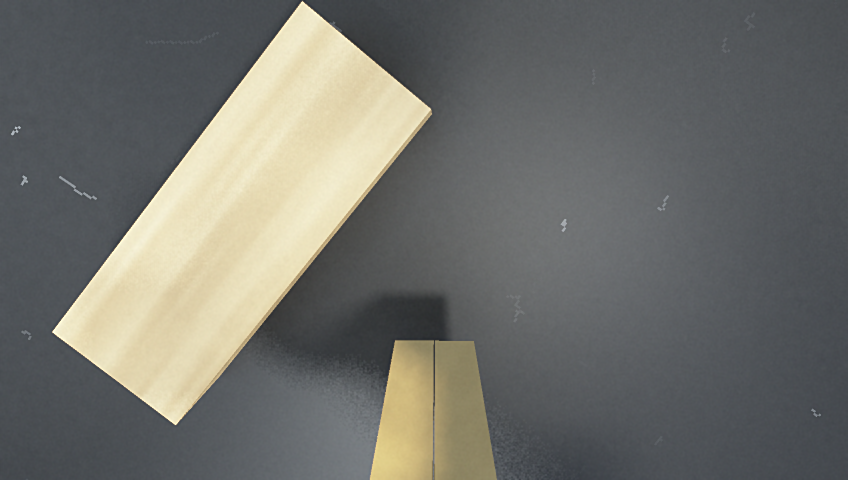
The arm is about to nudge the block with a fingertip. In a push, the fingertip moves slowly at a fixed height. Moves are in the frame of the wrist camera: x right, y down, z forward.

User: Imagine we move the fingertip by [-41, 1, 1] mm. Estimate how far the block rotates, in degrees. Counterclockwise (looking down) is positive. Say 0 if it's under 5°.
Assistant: -19
